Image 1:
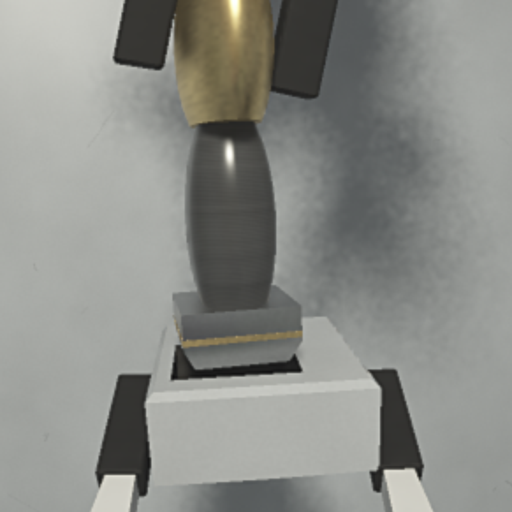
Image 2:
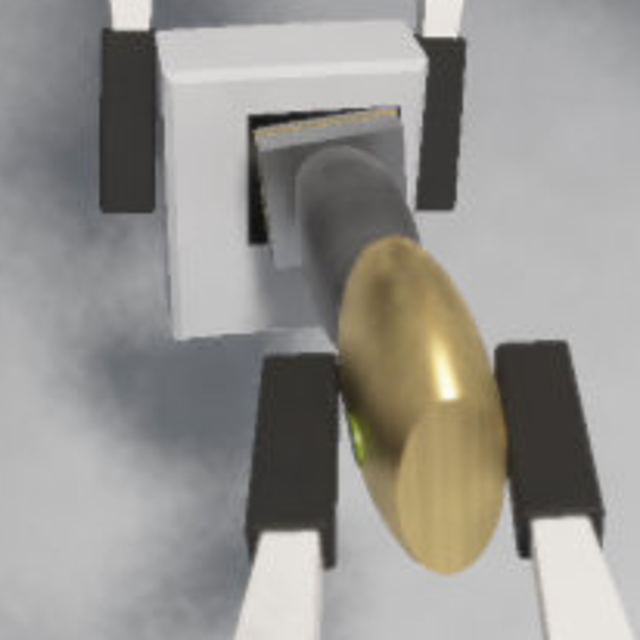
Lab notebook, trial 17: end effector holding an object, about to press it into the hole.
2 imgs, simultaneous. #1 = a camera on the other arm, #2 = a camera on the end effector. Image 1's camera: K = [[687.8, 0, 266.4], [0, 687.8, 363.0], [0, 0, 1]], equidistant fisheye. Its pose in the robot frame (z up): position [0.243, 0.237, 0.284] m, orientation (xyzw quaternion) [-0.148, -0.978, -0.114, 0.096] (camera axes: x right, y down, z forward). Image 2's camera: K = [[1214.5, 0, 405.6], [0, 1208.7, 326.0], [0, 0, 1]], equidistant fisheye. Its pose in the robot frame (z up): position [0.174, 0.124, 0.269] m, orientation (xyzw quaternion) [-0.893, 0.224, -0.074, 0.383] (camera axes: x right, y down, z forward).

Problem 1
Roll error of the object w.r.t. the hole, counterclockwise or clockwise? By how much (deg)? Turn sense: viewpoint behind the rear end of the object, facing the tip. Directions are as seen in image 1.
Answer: Counterclockwise, 7 degrees
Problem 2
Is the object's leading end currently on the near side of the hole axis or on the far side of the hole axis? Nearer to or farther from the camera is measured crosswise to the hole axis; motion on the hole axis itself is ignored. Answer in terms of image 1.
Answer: Near side
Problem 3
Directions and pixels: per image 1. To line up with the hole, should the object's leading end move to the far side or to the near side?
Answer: Far side
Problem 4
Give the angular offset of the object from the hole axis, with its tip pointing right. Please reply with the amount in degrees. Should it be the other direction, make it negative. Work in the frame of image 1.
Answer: 0
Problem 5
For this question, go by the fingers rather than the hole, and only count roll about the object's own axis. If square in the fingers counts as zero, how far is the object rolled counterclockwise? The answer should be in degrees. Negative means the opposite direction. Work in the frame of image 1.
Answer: 0
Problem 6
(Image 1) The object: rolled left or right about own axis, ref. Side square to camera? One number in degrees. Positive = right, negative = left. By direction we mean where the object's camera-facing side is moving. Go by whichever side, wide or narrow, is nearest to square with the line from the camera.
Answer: 8
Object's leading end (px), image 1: (235, 352)
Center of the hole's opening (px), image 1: (234, 357)
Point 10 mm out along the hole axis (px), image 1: (231, 307)
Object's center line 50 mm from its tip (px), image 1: (223, 84)
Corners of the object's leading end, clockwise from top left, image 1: (186, 345), (269, 337), (289, 360), (195, 369)
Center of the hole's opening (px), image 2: (322, 177)
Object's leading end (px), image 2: (324, 165)
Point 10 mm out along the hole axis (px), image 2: (334, 210)
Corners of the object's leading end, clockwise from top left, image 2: (264, 127), (374, 109), (380, 201), (275, 219)
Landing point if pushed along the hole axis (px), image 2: (321, 159)
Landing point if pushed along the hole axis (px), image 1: (235, 362)
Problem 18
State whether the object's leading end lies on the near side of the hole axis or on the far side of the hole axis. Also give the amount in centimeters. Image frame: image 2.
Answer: Near side, 0.3 cm
